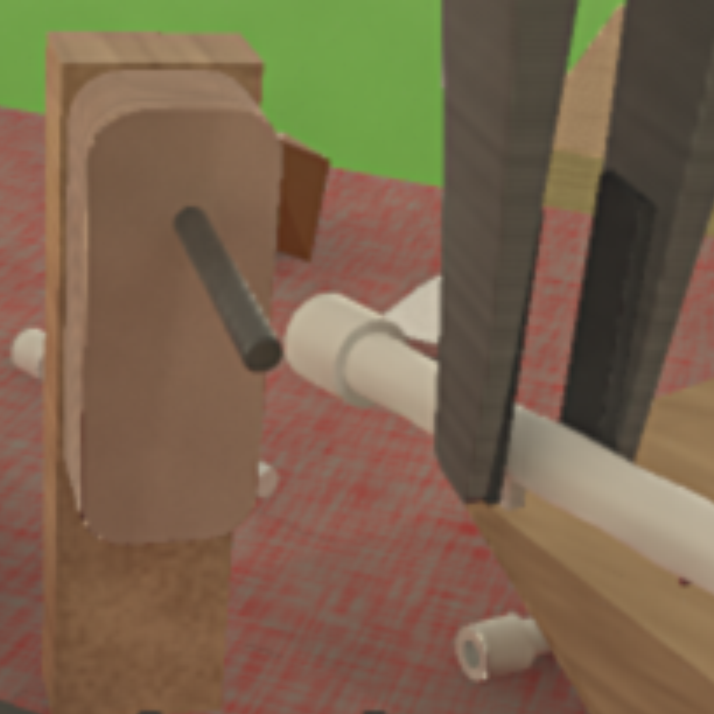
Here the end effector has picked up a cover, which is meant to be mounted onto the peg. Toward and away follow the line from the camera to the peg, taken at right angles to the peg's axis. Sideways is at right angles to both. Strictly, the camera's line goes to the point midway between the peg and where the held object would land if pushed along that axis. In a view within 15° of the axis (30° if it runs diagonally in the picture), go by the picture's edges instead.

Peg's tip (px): [263, 356]
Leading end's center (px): [320, 335]
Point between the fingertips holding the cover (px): [527, 479]
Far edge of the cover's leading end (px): [338, 367]
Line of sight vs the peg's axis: 30 deg
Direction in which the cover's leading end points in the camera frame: [-0.54, -0.33, 0.77]
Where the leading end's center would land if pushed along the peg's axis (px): [316, 327]
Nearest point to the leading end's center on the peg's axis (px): [267, 364]
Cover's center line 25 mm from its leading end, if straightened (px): [384, 436]
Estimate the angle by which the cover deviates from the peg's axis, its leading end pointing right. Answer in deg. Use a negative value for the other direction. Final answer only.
-18
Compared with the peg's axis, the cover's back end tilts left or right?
Right
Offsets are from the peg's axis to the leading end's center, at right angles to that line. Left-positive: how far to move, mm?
7.1 mm
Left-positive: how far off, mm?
-7.1 mm
